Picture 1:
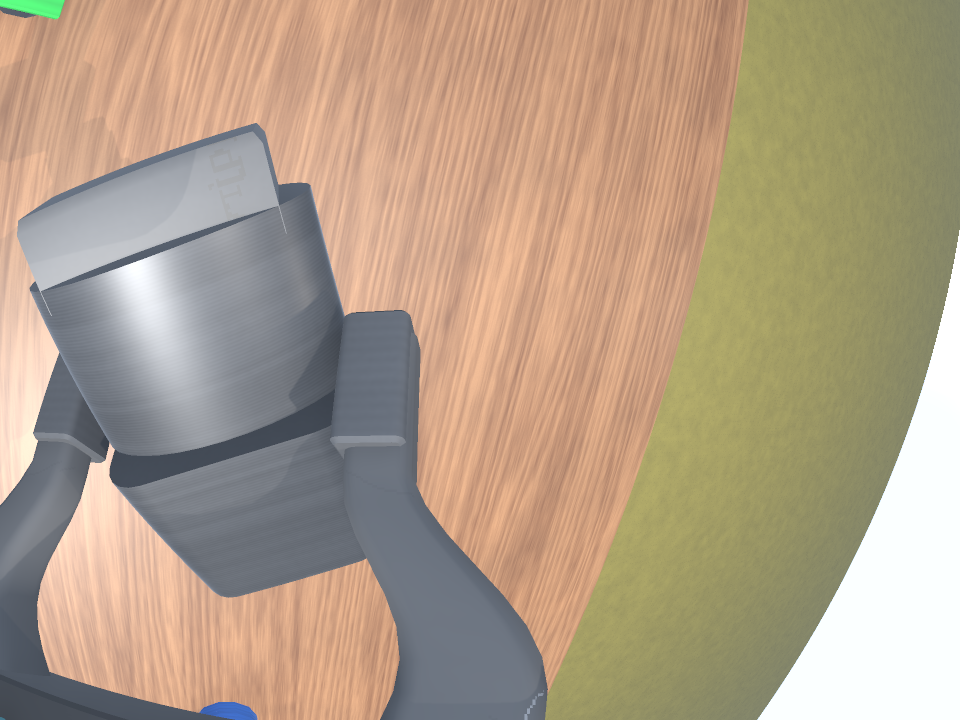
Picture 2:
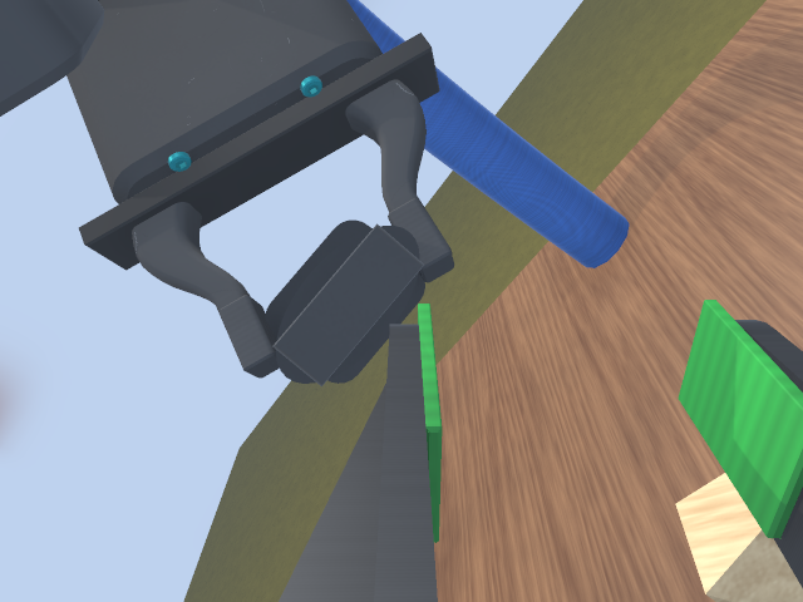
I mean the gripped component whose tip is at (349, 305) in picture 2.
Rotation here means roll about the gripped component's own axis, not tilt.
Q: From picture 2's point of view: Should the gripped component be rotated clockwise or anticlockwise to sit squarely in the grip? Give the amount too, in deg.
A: 19.9° clockwise
